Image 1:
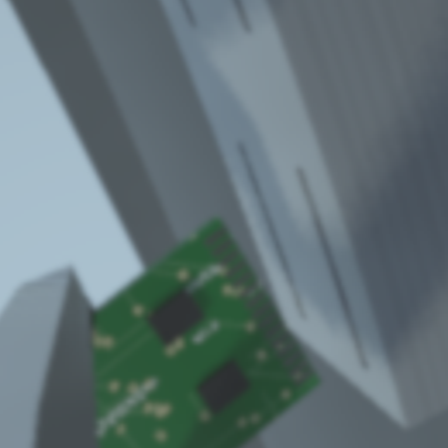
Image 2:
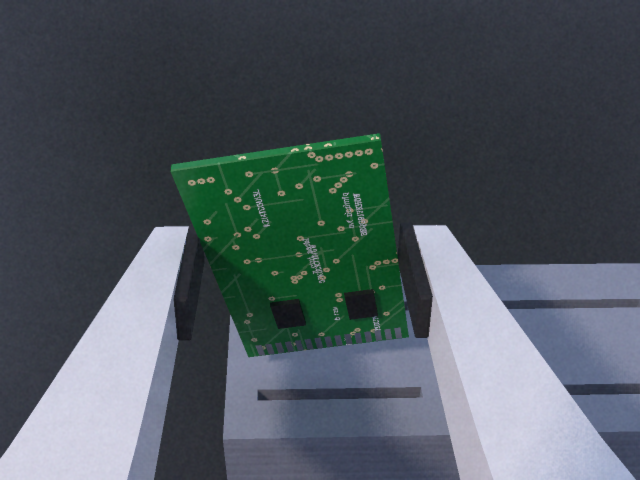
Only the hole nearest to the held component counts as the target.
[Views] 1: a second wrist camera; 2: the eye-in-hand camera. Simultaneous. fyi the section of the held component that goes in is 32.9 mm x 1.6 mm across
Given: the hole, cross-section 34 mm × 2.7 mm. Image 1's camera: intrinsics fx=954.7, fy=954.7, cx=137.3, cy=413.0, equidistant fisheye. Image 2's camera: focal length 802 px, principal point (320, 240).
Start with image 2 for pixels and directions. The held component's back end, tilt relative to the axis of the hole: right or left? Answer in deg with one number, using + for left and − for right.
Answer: 10
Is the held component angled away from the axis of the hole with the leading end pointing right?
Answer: Yes
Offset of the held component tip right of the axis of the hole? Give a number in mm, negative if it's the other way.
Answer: -3.0
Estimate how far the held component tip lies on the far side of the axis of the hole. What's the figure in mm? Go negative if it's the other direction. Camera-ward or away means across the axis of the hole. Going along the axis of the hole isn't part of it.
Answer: 5.3
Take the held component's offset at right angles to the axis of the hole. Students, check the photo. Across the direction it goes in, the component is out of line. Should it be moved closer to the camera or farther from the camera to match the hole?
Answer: Closer
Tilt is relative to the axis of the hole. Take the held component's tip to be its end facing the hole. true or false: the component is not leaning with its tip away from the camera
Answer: false
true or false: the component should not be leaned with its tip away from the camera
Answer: true
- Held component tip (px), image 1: (272, 302)
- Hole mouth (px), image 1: (334, 272)
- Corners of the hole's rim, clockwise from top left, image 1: (294, 166), (302, 169), (369, 371), (361, 365)
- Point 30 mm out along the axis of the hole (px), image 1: (151, 363)
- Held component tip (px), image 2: (327, 344)
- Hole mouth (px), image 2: (340, 393)
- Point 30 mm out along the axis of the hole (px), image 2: (346, 294)
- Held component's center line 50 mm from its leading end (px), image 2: (278, 167)
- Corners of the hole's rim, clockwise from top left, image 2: (257, 389), (421, 386), (422, 397), (257, 400)
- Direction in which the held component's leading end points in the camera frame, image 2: [0.16, 0.65, 0.74]
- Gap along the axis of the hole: 9.0 mm
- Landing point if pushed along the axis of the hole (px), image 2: (326, 371)
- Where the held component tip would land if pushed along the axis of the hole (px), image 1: (323, 276)
